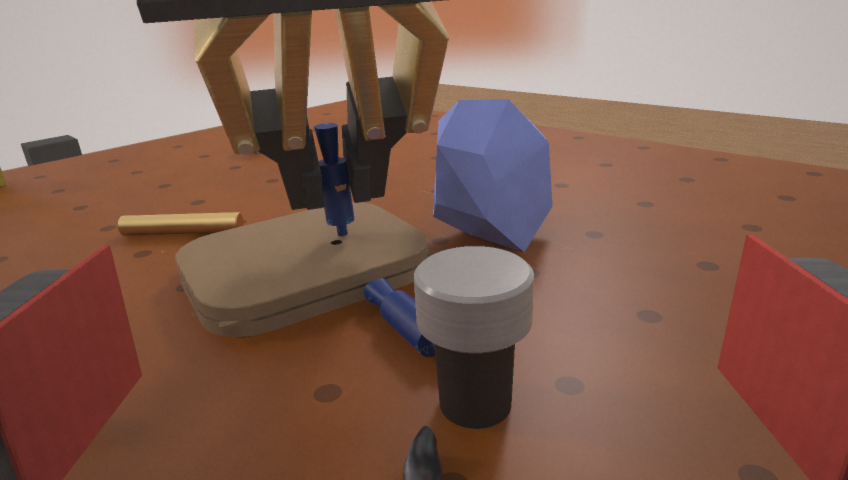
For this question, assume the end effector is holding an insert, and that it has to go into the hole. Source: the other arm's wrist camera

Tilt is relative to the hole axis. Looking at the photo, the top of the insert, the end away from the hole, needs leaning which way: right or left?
right
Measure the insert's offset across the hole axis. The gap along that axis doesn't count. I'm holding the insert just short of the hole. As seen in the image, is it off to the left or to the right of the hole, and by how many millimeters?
To the right, 2.8 mm
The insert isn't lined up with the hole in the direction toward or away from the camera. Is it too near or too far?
Too far
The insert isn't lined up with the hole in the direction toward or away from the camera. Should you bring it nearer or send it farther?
Nearer
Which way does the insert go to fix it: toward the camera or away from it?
Toward the camera, 4.6 mm.
